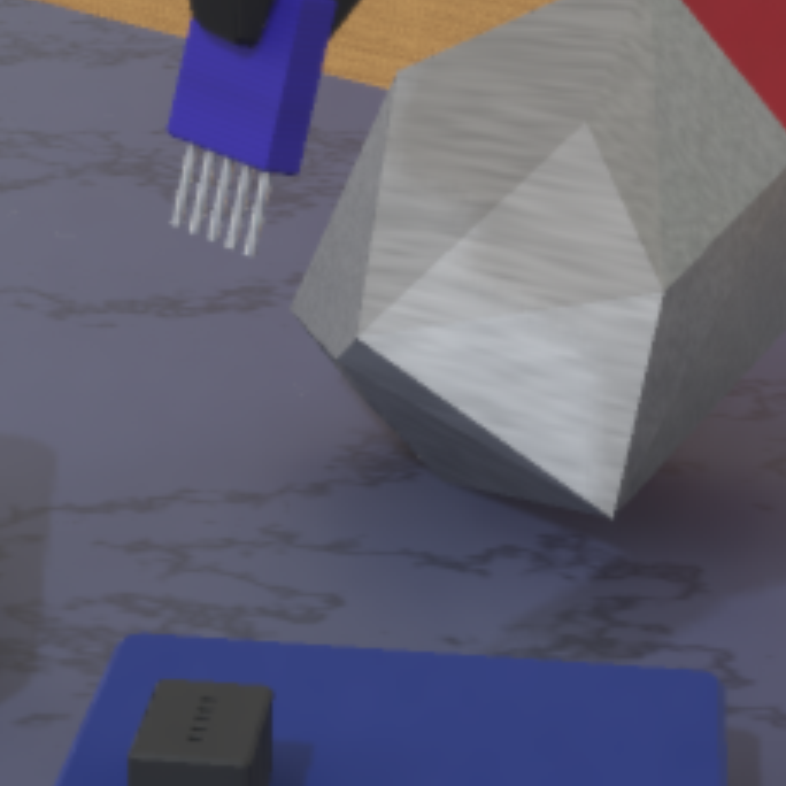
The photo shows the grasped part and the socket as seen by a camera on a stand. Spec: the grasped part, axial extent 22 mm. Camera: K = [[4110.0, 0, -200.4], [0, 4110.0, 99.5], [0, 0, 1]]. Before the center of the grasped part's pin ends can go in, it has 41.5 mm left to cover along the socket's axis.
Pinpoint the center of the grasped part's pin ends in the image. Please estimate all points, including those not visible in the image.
(212, 240)
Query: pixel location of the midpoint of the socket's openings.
(202, 718)
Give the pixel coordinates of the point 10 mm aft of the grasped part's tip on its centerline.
(238, 123)
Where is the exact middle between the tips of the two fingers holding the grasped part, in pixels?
(254, 42)
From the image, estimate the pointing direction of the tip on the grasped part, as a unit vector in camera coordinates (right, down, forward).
[-0.20, 0.97, 0.14]
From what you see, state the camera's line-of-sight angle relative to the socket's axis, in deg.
71.0
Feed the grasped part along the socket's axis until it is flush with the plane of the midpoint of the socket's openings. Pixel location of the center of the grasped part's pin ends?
(202, 718)
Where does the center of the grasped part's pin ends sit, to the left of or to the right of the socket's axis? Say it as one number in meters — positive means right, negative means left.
0.0001
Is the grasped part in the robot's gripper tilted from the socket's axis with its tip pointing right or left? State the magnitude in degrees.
10.9° left
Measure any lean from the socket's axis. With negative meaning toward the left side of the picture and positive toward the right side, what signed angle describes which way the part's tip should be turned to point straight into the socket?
+10.9°
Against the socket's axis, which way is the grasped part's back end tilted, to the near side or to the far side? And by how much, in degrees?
3.8° to the far side
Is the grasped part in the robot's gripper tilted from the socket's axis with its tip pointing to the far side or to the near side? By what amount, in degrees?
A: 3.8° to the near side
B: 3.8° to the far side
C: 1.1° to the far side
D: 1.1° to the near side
A
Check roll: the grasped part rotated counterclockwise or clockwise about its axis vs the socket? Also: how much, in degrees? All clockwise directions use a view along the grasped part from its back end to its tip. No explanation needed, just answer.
43.2° counterclockwise
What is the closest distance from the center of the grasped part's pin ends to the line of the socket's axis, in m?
0.0001
